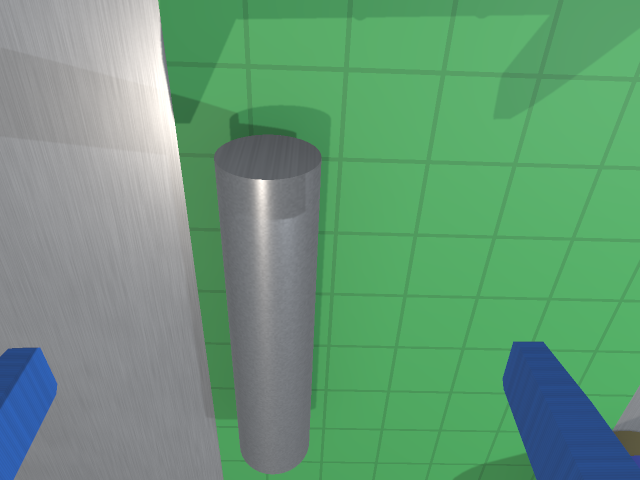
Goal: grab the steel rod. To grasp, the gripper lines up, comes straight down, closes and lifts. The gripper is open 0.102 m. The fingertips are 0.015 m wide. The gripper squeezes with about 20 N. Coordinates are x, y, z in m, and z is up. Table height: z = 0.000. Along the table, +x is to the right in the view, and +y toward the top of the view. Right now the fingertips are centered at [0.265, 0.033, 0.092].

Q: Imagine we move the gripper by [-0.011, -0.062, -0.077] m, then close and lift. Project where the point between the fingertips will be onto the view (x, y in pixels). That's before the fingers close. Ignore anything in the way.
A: [270, 325]

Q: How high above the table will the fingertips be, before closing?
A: 0.016 m

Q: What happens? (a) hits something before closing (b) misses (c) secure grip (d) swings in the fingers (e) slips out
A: c

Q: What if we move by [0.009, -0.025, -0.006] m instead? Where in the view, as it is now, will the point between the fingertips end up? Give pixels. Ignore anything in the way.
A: [318, 412]

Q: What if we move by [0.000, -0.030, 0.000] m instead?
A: [283, 443]

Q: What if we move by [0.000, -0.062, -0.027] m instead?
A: [292, 427]

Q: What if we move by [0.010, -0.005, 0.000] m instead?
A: [321, 376]
